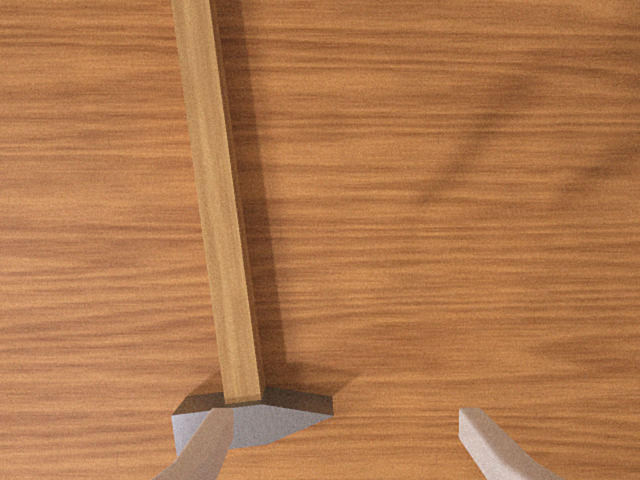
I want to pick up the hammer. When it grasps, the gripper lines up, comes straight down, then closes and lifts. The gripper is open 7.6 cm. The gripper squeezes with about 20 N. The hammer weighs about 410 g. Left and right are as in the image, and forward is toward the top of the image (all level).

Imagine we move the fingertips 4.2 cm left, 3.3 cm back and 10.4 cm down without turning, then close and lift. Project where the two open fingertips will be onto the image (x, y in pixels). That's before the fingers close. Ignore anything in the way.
(205, 385) and (327, 385)

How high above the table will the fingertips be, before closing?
1.2 cm

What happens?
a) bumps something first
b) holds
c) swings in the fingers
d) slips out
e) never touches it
b

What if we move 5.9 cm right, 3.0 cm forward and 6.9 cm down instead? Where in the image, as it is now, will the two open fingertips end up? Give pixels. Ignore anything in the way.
(376, 297) and (521, 297)

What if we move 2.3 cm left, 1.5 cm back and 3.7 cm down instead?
(201, 412) and (374, 411)

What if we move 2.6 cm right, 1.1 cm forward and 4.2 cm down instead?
(313, 349) and (480, 349)

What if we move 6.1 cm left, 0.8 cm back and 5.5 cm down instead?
(134, 379) and (290, 379)

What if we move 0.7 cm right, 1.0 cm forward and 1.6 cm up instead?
(244, 421) and (504, 420)

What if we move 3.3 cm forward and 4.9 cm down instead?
(257, 298) and (419, 299)

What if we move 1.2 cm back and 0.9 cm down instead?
(240, 443) and (449, 443)
